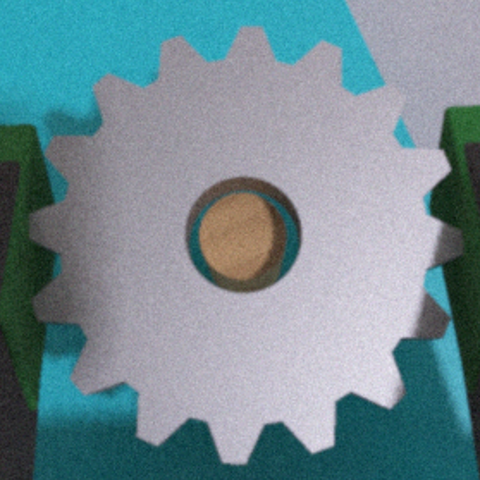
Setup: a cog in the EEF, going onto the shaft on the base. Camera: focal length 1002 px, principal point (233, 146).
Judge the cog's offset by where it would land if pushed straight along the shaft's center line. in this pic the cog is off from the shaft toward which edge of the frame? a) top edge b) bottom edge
b
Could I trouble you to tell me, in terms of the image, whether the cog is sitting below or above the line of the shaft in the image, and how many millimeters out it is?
Below, 1.2 mm
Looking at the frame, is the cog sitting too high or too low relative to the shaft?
Too low
